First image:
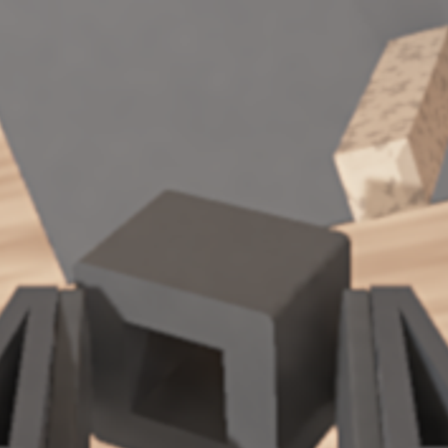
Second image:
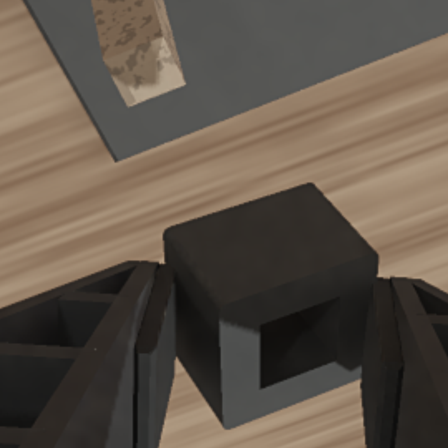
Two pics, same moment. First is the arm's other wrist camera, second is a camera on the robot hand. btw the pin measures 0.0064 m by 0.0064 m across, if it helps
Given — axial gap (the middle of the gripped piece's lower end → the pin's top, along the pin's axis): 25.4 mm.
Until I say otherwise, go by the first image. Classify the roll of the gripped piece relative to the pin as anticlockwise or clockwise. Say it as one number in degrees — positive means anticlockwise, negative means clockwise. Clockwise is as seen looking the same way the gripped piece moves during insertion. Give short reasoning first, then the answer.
Across its leading end, its midline runs from (169, 274) to (352, 324)
Matched to the pin, that would run from (175, 304) to (347, 293)
So it's rolled about 19° clockwise
Answer: -19

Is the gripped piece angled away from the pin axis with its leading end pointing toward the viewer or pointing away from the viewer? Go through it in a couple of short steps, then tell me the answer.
Leading end at (257, 298)
10 mm back along its center line: (182, 375)
If it were straight, that would be at (222, 371)
The difference has a component of 22.7 px away from the viewer
At about 13.1 px/mm, that's 22.7 / 13.1 = 1.7 mm
Its rear end leans asin(1.7 / 10) = 10° that way, so its leading end points toward the viewer
Answer: Toward

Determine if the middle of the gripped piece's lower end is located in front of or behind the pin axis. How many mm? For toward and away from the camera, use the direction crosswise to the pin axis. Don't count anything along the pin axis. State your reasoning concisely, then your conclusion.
The first image: leading end at (257, 298), pin at (379, 187)
The second image: leading end at (240, 266), pin at (146, 80)
Let g be the gap along the axis, d the offset away from the first image's camera, and s the offset to the right in the first image
s ≈ -5.0 mm
In the first image it looks 10.1 mm out along the axis: 0.42 g + 0.91 d + 0.05 s = 10.1
In the second image it looks 17.4 mm out along the axis: 0.6 g - 0.7 d - 0.37 s = 17.4
Solving: g = 25.5 mm, d = -0.4 mm
Answer: In front, 0.4 mm

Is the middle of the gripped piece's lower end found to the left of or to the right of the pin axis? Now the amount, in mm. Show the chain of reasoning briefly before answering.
Leading end at (257, 298), pin at (379, 187)
Gap along the axis ≈ 25.4 mm
Pushed straight on, it lands at (325, 160)
Its miss has a component of 59.7 px to the left
Scale that way ≈ 11.94 px/mm
Offset = 59.7 / 11.94 = 5.0 mm
Answer: Left, 5.0 mm

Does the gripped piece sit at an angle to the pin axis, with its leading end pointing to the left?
No

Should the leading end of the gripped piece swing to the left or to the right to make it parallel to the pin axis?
Left
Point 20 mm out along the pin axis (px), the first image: (337, 296)
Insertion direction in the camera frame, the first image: [0.25, -0.45, 0.85]
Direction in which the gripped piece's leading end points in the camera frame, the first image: [0.50, -0.48, 0.72]
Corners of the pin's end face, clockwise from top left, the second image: (121, 72), (157, 58), (172, 87), (136, 101)
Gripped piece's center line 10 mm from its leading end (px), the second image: (294, 336)
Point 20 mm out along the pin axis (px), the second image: (178, 215)
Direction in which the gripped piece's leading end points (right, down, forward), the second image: [-0.46, -0.60, 0.65]
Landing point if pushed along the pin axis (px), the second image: (192, 91)
